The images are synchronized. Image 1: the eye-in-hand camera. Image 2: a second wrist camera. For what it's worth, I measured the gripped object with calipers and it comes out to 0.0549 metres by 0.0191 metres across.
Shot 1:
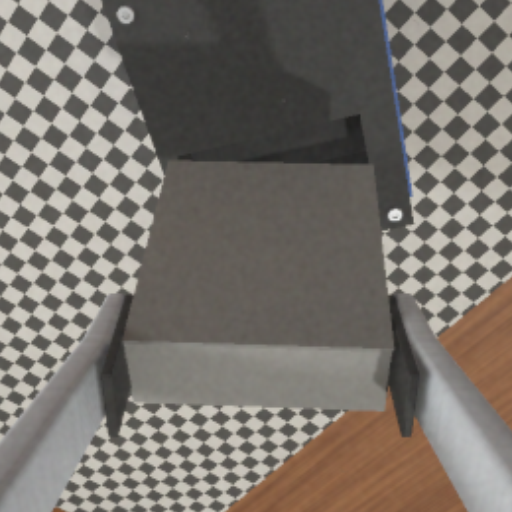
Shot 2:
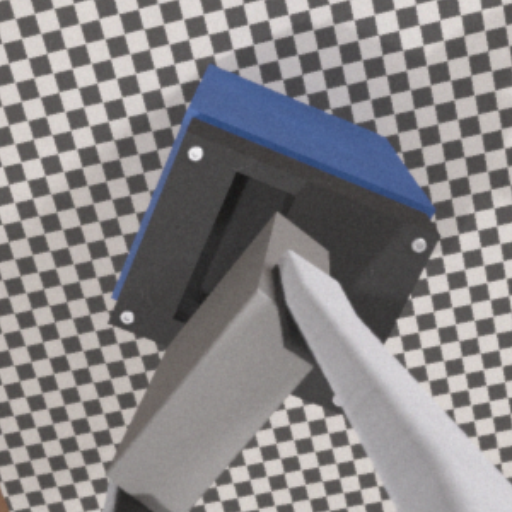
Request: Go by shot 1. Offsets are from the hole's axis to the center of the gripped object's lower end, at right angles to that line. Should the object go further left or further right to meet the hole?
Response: right

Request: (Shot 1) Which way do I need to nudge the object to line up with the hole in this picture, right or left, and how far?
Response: Right, 1.2 mm

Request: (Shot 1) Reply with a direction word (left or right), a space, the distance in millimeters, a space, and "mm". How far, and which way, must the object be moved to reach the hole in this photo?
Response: right 1.2 mm

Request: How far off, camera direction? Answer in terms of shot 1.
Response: 5.3 mm too close to the camera.

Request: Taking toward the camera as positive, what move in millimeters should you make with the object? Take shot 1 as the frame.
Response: -5.3 mm

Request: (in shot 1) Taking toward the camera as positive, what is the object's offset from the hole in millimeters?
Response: 5.3 mm

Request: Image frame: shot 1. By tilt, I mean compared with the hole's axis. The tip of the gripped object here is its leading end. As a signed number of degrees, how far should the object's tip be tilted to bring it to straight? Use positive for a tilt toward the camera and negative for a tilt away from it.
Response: -6.7°

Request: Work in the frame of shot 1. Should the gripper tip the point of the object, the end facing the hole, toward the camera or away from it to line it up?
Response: Away from it

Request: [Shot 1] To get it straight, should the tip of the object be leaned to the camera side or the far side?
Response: Lean it 6.7° to the far side.

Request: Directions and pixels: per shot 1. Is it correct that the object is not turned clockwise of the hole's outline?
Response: No
